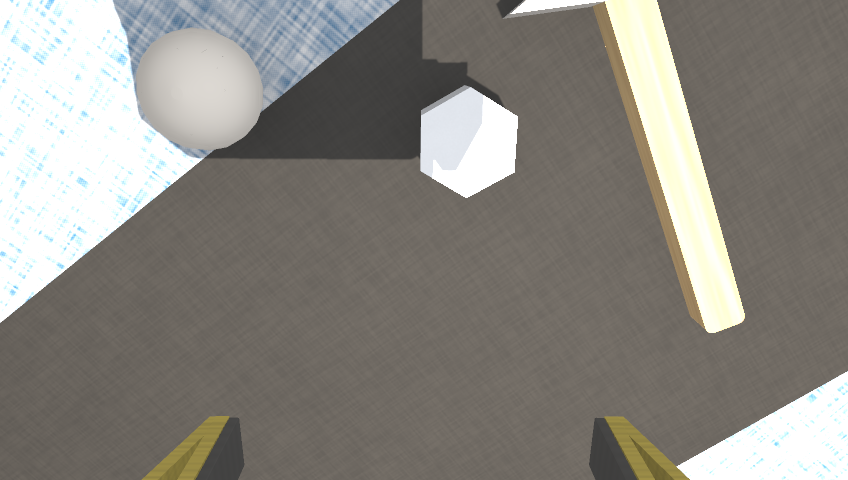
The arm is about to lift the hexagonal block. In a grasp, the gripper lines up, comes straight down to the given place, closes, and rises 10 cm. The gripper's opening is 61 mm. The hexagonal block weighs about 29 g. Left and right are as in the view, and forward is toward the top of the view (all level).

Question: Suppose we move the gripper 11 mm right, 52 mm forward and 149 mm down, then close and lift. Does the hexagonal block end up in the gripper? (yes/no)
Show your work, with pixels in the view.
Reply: Open fingertips: (370, 94) and (518, 95)
Their height above the table: 7 mm
Way in: clear.
The fingers overlap it by 21 mm from their tips.
They only catch its edge, so the first finger pushes it aside.
Answer: no
